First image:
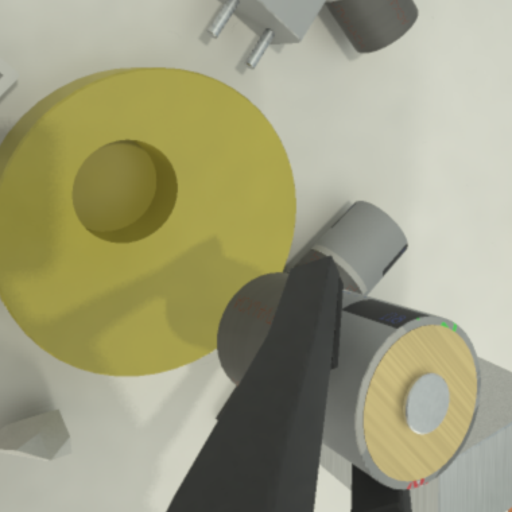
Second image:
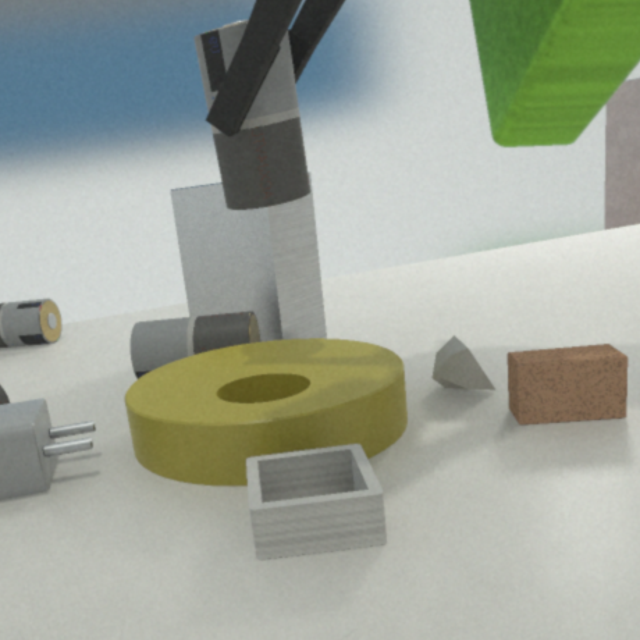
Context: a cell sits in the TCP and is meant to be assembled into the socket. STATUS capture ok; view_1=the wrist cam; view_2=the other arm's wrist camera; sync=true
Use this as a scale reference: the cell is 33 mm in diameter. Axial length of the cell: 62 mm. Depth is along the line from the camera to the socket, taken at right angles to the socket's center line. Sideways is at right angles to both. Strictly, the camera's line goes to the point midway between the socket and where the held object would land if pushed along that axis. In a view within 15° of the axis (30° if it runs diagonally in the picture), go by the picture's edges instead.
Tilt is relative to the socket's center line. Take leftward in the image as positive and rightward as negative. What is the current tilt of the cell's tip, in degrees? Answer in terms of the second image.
-3°

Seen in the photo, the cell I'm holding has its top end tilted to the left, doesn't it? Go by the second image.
Yes

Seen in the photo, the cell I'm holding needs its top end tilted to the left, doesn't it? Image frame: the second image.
No

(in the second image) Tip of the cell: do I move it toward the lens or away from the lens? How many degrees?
Toward the lens, 7°

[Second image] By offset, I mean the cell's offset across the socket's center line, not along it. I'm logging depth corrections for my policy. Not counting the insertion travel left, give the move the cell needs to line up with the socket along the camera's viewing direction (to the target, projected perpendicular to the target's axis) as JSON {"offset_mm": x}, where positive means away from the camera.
{"offset_mm": -32.8}

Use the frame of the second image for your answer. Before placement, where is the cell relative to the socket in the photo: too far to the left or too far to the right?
It's too far to the right.

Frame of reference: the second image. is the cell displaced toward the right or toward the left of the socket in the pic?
toward the right
